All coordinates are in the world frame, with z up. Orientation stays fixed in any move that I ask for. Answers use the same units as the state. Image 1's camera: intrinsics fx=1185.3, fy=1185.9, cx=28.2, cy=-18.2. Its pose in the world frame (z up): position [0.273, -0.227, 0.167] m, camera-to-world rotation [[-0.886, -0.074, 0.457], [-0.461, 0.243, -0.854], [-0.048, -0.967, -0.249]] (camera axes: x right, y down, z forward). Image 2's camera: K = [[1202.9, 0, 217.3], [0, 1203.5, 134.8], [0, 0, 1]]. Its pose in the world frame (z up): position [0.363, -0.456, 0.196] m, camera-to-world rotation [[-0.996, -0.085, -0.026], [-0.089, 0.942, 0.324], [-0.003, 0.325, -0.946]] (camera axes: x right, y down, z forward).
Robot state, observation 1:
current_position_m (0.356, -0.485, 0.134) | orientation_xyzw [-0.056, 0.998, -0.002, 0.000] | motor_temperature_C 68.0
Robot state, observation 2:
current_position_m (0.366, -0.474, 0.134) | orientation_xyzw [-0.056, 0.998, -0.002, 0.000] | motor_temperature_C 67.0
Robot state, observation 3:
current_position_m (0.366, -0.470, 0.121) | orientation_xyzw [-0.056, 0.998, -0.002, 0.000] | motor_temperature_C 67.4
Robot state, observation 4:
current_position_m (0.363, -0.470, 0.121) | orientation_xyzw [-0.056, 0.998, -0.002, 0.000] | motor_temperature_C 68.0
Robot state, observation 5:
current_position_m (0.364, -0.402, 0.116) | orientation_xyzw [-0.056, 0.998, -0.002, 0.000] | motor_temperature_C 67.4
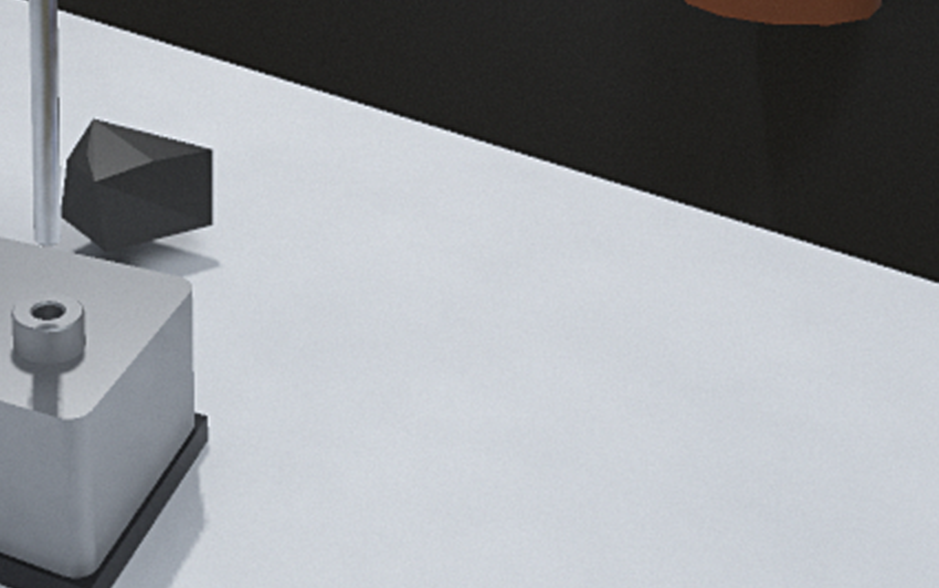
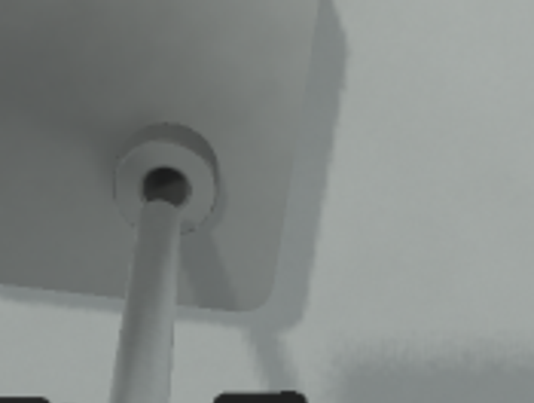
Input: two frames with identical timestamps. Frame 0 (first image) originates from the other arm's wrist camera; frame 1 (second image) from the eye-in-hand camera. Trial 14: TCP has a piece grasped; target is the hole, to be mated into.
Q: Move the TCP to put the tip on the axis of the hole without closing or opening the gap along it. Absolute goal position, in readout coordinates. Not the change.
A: (0.364, -0.400, 0.116)
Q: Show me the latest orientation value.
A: [-0.056, 0.998, -0.002, 0.000]
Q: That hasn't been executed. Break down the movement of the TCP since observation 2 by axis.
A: (-0.002, 0.072, -0.018)
